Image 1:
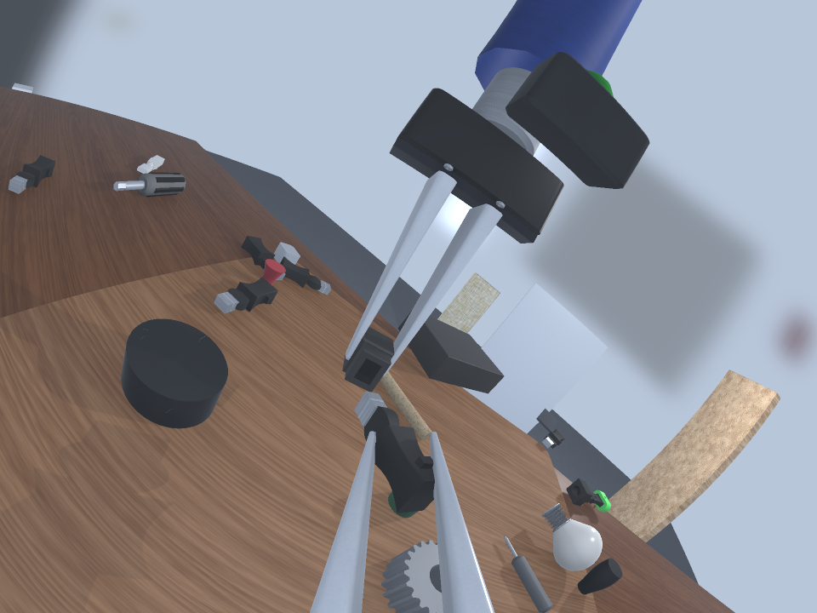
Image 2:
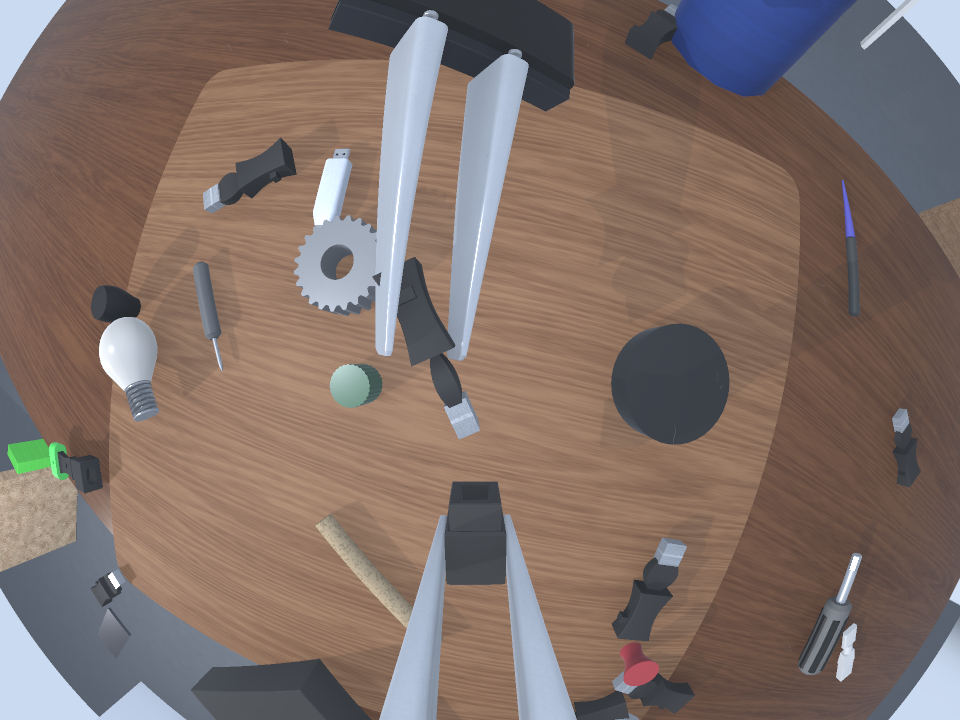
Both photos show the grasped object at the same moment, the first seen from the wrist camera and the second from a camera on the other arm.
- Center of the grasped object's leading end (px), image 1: (366, 401)
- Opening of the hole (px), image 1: (367, 372)
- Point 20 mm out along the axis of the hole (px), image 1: (366, 395)
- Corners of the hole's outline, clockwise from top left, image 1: (366, 358), (381, 366), (368, 385), (353, 378)
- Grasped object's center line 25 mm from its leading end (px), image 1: (389, 440)
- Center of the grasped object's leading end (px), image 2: (469, 430)
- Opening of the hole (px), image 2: (475, 491)
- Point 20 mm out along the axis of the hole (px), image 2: (474, 430)
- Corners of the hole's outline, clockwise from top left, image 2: (462, 484), (487, 484), (489, 499), (460, 499)
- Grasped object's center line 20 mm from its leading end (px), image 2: (443, 372)
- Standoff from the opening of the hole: 19.4 mm
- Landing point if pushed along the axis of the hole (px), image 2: (470, 487)
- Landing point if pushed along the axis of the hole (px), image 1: (366, 378)
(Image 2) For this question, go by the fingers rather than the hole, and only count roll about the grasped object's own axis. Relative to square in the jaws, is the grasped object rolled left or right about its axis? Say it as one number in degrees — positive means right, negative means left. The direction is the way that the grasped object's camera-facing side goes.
-34
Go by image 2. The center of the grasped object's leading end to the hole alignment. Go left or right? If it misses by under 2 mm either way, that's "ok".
ok
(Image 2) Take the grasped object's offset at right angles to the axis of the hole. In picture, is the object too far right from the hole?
No
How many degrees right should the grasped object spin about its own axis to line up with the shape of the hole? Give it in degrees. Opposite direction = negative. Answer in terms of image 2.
0
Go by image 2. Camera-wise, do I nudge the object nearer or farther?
nearer
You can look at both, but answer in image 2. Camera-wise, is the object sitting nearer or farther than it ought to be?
farther
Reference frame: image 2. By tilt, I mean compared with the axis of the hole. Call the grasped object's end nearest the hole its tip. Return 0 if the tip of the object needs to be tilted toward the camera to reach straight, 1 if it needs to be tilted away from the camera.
0
